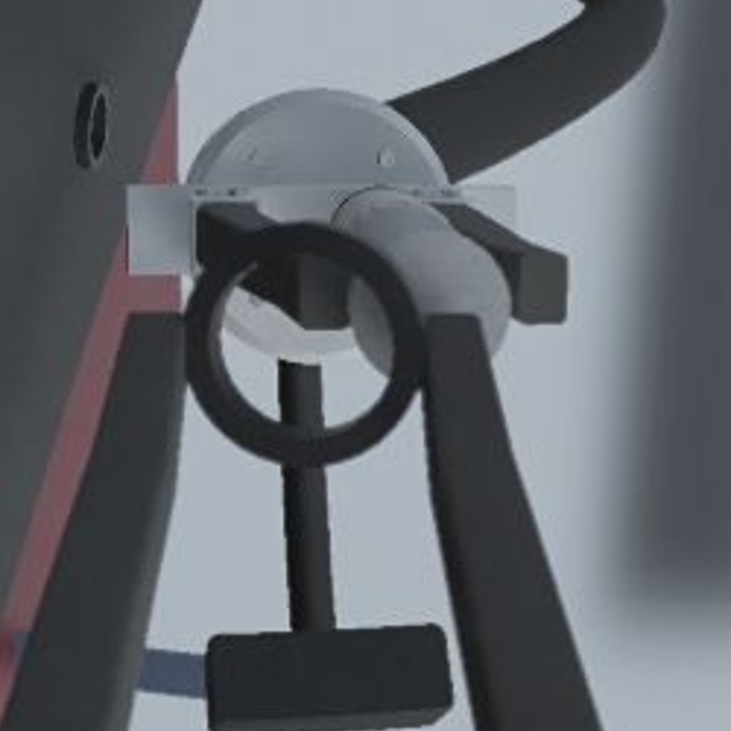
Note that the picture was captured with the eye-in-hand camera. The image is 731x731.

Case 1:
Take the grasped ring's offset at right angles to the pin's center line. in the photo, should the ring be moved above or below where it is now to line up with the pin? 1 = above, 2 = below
1
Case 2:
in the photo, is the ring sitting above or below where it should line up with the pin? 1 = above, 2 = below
2
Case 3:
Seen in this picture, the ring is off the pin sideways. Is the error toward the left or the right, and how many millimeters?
Toward the left, 17.7 mm
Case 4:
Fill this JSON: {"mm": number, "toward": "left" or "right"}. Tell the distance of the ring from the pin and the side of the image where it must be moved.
{"mm": 17.7, "toward": "right"}
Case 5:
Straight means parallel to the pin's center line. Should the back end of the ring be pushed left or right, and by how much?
Right, 12°
